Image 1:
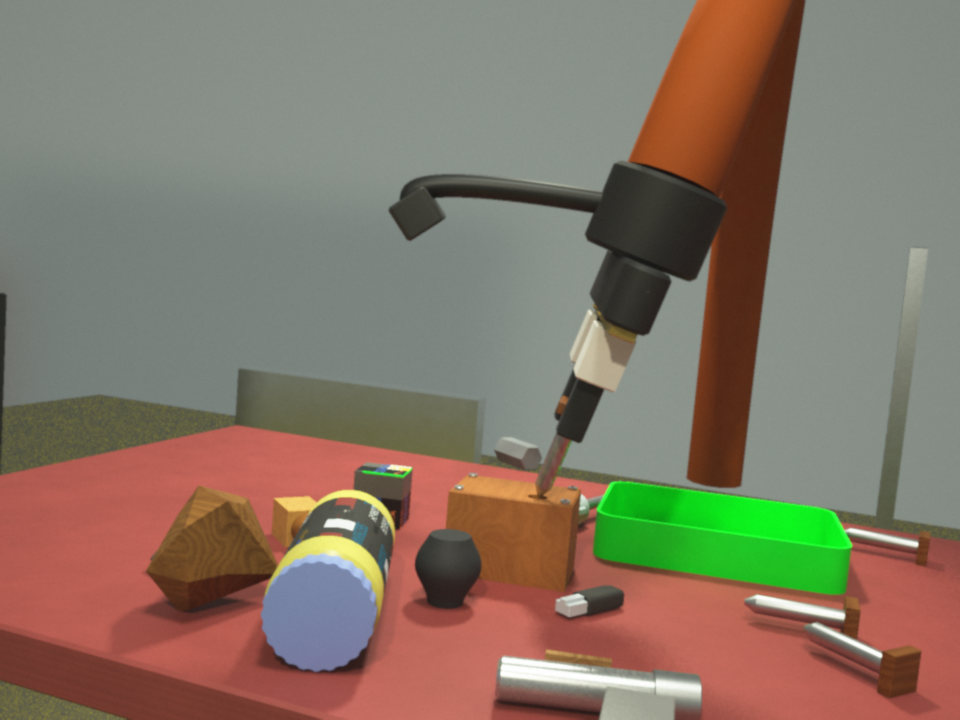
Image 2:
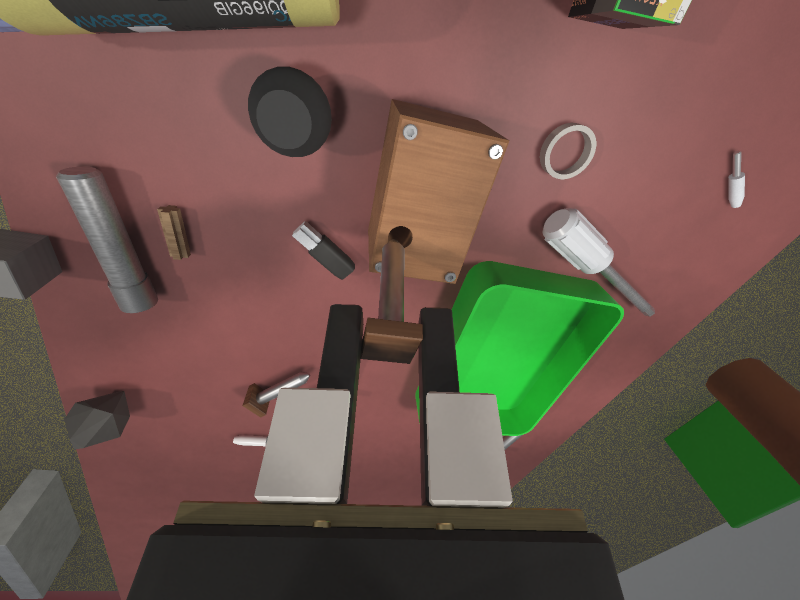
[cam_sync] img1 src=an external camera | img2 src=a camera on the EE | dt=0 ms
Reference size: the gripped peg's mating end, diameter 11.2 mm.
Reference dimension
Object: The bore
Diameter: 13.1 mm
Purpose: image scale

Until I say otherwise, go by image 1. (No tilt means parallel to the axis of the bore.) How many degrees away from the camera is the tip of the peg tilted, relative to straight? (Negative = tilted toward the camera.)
4°
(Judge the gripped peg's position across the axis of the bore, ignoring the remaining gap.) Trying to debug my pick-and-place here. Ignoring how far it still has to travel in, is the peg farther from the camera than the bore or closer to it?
Closer
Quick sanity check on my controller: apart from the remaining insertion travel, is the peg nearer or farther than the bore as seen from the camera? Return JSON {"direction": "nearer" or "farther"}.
{"direction": "nearer"}
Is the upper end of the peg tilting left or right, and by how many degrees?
Right, 17 degrees
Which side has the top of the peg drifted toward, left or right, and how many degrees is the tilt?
Right, 17°
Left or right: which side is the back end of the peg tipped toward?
Right
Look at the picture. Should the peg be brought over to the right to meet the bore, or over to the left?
left
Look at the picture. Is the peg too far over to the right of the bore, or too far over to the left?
right
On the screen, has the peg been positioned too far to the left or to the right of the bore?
It has been positioned too far to the right.
